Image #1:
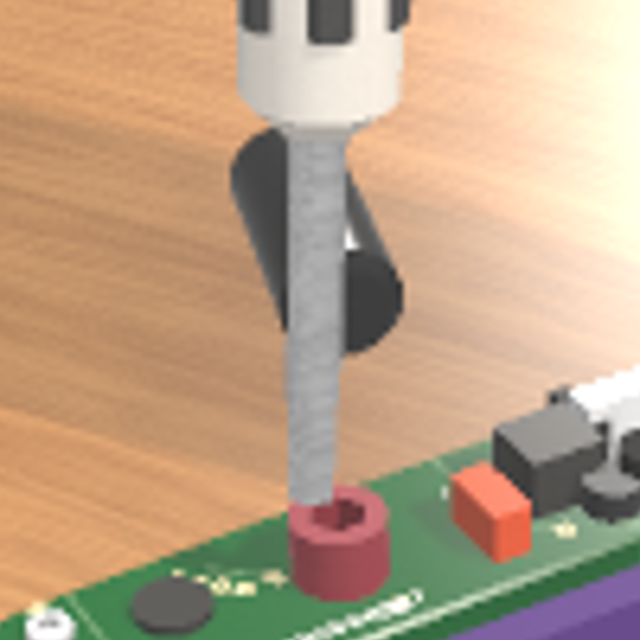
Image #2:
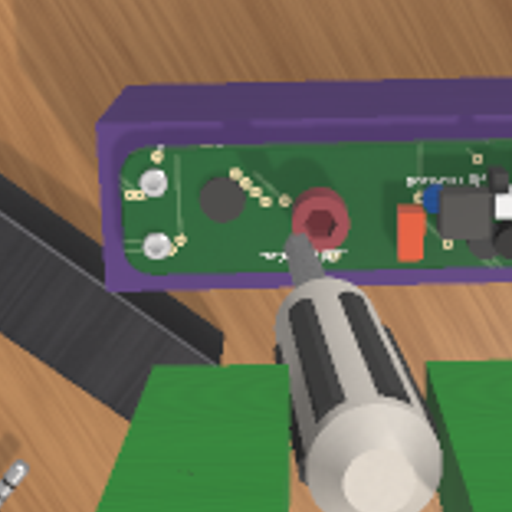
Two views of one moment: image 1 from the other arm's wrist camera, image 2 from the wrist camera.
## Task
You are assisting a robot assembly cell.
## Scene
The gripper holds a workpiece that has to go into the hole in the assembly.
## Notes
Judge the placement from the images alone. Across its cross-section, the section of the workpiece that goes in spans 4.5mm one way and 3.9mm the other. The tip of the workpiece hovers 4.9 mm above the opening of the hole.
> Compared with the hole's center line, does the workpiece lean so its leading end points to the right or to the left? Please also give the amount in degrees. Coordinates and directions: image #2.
4° left
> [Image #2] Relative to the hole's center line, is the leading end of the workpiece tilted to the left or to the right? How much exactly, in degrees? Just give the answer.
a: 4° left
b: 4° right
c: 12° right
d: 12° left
a
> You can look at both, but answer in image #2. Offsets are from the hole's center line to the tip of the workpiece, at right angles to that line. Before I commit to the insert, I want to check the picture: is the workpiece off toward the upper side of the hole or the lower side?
It's off toward the lower side in the picture.
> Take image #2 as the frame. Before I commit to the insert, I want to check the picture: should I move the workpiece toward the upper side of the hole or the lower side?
Move it toward the upper side in the picture.
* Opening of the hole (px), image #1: (337, 514)
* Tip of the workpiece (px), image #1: (310, 494)
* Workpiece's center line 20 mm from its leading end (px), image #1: (315, 293)
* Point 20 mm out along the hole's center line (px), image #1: (328, 324)
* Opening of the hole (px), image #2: (320, 224)
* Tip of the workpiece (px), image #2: (297, 246)
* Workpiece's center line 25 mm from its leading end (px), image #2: (314, 294)
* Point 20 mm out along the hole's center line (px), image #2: (324, 260)
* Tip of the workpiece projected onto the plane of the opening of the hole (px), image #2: (297, 237)
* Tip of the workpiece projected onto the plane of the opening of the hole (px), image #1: (313, 539)
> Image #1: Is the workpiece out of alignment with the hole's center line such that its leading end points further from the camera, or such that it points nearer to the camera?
Nearer
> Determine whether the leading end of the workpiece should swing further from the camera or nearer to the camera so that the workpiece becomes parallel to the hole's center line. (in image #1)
Further
